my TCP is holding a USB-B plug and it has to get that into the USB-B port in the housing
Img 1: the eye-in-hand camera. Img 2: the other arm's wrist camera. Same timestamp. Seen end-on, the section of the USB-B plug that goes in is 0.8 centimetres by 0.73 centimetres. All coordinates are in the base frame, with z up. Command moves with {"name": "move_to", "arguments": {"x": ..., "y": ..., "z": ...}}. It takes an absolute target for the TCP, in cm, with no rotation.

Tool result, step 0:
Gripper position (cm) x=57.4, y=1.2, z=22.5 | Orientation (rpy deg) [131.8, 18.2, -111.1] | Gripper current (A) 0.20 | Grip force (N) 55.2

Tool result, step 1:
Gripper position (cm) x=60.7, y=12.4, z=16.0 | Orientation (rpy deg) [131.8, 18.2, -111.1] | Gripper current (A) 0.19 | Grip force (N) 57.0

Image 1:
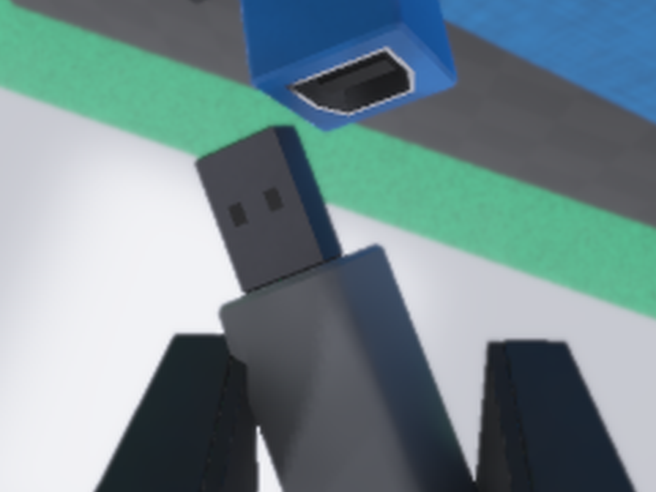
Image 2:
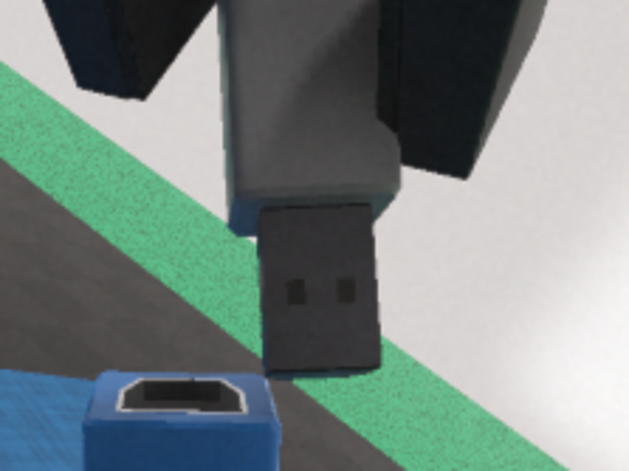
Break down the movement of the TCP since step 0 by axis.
x=3.3, y=11.2, z=-6.5
